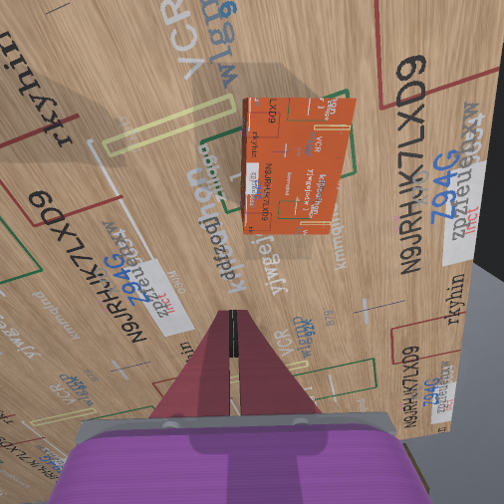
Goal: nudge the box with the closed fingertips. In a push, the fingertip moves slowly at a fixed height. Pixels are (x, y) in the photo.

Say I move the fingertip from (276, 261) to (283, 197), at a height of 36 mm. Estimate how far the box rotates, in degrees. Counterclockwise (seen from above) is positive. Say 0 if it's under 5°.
0
